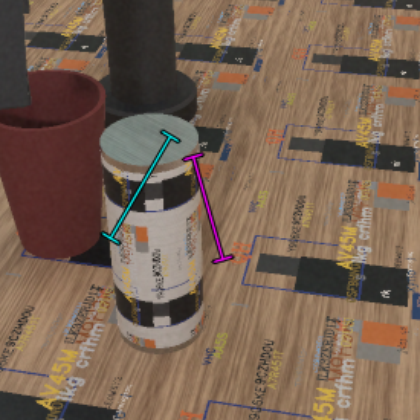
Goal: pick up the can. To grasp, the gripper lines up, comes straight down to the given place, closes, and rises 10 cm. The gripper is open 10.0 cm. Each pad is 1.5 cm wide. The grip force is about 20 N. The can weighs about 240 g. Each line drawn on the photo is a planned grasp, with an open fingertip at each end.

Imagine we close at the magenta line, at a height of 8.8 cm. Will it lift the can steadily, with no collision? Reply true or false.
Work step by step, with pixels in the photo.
Open fingertips: [193, 156] and [222, 259]
Way in: clear.
The fingers overlap it by 4.6 cm from their tips.
They meet a corner or a slope.
That's too steep for friction to hold.
Answer: false
